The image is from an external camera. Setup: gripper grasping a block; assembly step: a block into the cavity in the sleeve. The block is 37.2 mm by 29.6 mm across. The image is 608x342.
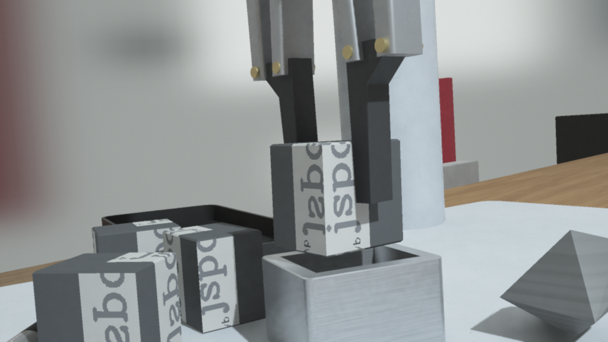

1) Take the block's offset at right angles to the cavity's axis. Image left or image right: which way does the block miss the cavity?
Image left

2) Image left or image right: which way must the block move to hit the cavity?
Image right
